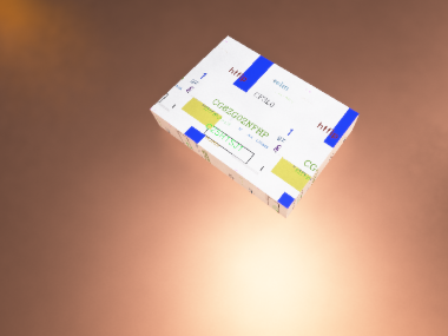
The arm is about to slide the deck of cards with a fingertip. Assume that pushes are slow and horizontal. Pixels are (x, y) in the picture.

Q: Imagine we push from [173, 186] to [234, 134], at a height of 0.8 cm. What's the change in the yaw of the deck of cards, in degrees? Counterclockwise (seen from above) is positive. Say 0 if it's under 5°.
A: 0
